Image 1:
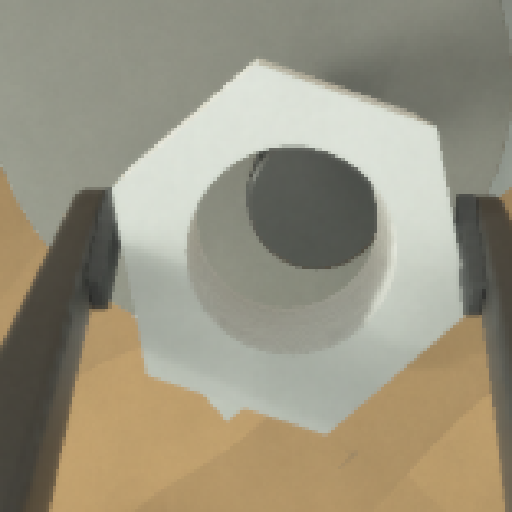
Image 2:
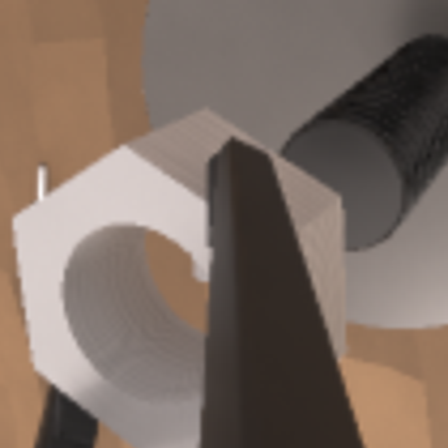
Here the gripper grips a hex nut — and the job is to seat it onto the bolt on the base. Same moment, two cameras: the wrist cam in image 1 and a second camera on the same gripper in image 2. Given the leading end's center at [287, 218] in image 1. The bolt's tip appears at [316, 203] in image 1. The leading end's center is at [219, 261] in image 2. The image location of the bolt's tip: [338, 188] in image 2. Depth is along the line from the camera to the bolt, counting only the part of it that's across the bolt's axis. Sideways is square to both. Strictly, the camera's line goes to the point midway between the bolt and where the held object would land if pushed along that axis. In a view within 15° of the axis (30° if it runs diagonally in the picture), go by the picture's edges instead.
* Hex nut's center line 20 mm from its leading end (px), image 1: [291, 250]
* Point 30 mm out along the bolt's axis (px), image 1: [319, 254]
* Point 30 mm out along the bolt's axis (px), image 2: [263, 265]
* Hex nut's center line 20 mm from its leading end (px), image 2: [142, 315]
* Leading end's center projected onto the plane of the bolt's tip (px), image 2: [301, 185]
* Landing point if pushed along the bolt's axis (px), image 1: [290, 172]

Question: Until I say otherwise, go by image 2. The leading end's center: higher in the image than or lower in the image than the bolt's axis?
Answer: Higher

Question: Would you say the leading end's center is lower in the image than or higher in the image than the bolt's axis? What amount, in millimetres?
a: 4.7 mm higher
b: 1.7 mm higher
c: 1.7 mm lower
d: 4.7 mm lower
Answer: a

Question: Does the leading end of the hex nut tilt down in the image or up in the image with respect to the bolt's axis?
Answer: Down

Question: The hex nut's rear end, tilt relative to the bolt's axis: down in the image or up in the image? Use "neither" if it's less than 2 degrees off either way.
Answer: Up

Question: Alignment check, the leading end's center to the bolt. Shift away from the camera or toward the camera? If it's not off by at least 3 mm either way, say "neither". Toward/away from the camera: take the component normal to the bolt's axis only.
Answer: Toward

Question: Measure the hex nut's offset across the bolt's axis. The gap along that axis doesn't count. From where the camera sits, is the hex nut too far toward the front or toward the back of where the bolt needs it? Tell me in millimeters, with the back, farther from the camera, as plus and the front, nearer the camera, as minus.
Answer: +4.8 mm

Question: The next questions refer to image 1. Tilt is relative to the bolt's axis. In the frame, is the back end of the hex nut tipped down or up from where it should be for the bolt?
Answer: up

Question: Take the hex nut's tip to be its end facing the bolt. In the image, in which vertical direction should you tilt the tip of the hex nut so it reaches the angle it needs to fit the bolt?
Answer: Up

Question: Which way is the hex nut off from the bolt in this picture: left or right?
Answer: left

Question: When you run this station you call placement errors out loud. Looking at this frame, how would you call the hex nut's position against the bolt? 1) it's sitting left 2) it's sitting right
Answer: 1
